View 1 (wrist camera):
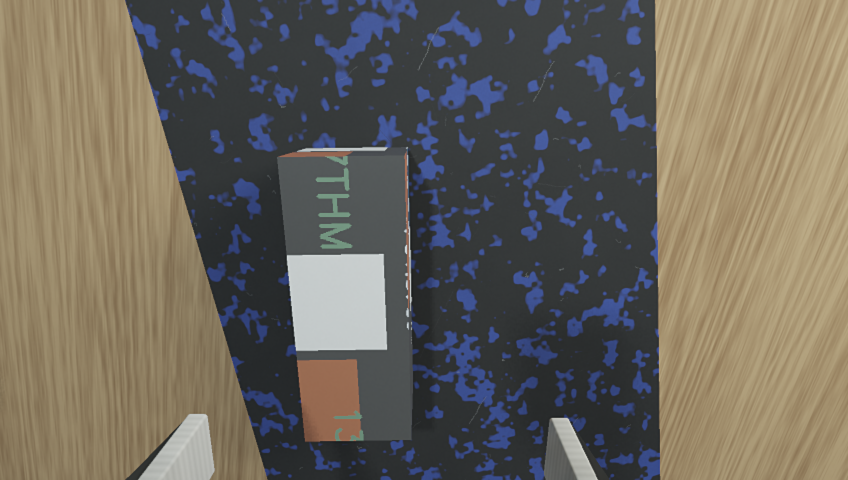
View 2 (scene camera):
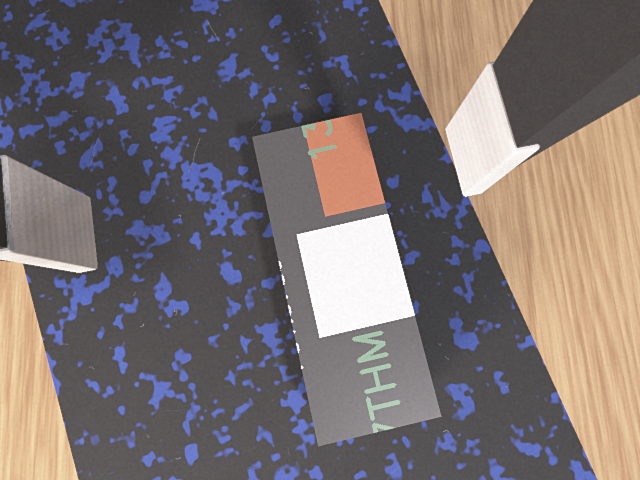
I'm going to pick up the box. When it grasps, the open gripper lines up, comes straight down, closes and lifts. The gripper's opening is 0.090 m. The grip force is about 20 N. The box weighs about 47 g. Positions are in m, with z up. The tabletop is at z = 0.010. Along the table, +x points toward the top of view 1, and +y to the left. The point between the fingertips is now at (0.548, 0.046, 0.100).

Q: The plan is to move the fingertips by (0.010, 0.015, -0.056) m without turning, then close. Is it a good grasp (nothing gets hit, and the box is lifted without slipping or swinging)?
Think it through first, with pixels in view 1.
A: Open fingertips: (234, 318) and (469, 321)
Their height above the table: 0.034 m
Way in: clear.
The fingers overlap it by 0.006 m from their tips.
Width at the pads: 0.042 m
Once gripped, the pads press on it head-on.
Weight: about 47 g
Center of mass: (357, 291), 0.007 m horizontally from the middle of where it's gripped
The pads can hold that.
Answer: Yes.
